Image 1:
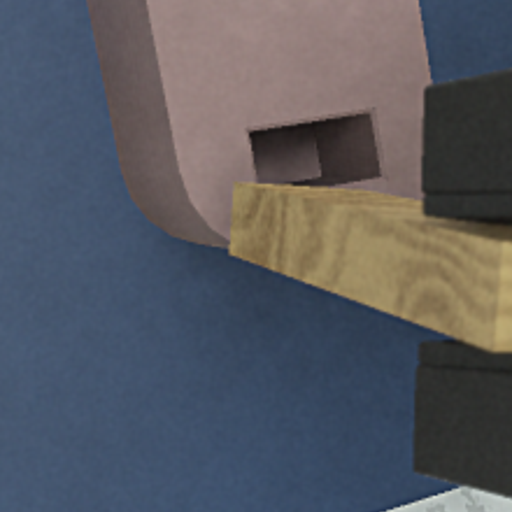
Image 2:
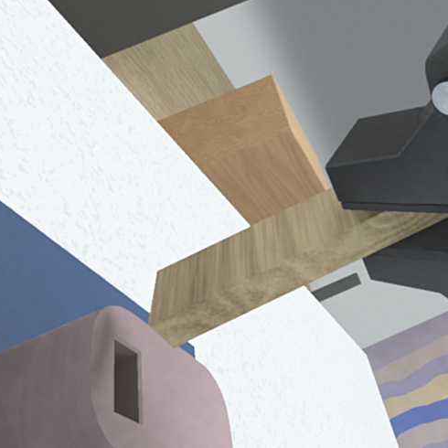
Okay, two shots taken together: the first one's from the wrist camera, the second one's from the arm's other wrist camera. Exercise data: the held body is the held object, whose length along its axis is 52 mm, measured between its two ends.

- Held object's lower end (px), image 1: (299, 221)
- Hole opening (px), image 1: (318, 154)
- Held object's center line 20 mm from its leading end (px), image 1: (383, 243)
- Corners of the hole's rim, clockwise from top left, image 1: (249, 131), (372, 112), (383, 177), (262, 199)
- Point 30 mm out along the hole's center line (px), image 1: (441, 150)
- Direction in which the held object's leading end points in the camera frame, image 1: [-0.53, -0.13, 0.84]
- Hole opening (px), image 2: (128, 379)
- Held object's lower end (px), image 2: (164, 308)
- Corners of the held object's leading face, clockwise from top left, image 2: (156, 270), (179, 294), (173, 348), (147, 324)
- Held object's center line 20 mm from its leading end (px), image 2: (268, 258)
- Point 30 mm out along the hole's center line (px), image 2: (289, 309)
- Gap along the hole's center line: 1.04 cm
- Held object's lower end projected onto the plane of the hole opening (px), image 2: (108, 332)
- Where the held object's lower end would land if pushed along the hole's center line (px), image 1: (265, 218)
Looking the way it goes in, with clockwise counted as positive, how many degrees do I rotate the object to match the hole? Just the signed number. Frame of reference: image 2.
-13
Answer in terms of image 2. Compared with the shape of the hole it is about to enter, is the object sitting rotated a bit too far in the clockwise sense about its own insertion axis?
Yes
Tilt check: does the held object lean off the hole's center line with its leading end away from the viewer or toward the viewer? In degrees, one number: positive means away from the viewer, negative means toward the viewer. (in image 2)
3
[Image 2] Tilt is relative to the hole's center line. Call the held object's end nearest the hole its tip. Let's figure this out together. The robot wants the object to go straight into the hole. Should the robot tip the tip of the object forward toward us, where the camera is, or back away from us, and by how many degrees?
Forward toward us, 3 degrees.
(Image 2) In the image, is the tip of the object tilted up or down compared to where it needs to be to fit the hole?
down
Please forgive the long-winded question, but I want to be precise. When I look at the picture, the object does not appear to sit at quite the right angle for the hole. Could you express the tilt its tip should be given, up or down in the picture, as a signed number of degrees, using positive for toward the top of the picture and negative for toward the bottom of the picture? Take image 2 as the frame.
+2°
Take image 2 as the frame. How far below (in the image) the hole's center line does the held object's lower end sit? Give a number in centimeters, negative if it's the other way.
-0.88
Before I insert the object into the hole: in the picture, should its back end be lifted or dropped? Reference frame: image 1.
Lifted
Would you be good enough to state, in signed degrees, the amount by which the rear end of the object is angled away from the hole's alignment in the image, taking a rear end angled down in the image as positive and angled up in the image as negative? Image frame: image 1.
+4°
